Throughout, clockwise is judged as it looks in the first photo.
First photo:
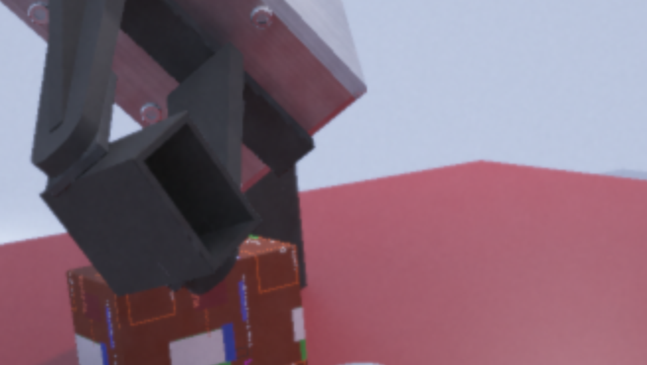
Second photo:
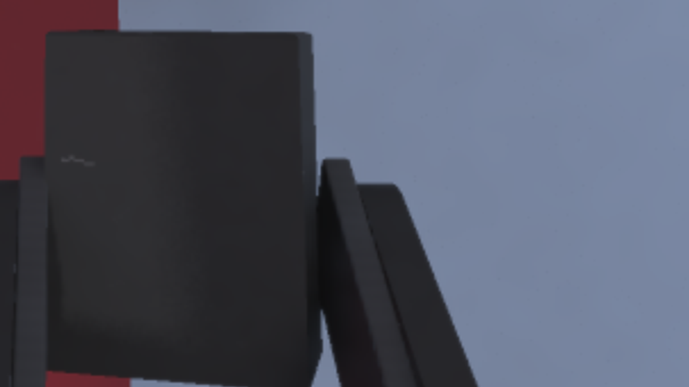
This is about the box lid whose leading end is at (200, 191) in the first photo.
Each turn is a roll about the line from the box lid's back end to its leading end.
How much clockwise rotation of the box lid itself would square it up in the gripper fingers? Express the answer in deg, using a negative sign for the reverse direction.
-16
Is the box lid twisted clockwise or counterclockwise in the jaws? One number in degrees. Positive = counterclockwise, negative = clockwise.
-16
